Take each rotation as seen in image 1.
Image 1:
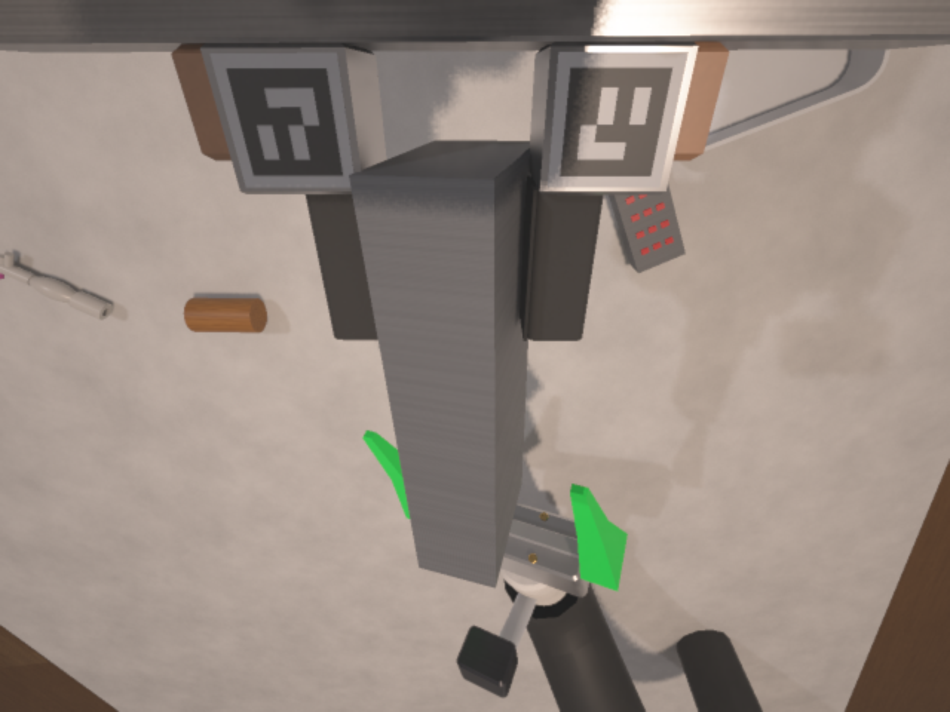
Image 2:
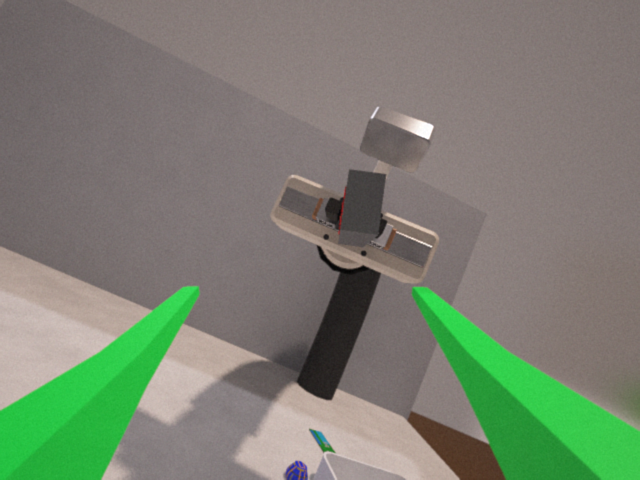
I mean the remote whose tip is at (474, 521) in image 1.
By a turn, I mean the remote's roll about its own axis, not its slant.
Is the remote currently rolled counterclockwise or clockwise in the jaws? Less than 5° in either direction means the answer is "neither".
clockwise
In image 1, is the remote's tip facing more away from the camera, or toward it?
away
